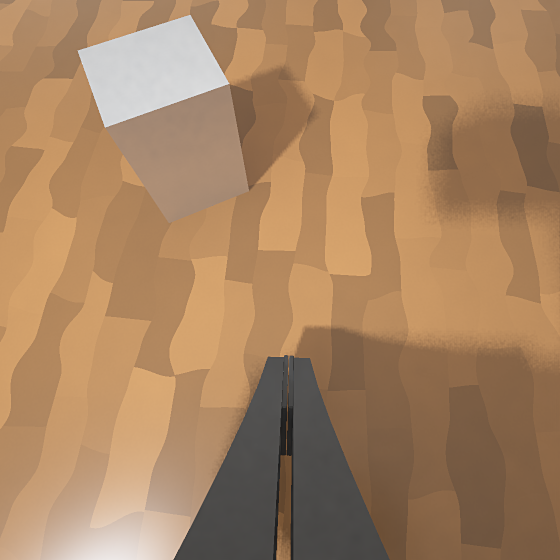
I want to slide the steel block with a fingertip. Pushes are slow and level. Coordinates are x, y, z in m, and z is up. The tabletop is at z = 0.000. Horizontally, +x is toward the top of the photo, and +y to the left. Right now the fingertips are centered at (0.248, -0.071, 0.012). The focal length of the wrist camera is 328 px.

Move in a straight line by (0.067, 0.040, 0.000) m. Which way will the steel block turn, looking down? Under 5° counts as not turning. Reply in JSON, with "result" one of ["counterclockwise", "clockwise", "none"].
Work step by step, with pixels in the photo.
The push goes from (288, 377) to (175, 183).
In the photo, it goes mostly up.
The center of mass is at (178, 133). Projected to the push's height, it's at (187, 156).
The push's line passes left of the center of mass.
Pushing up, left of the center of mass, turns it clockwise.
Answer: {"result": "clockwise"}

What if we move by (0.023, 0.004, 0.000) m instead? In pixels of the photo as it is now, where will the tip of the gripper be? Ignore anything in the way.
(274, 299)
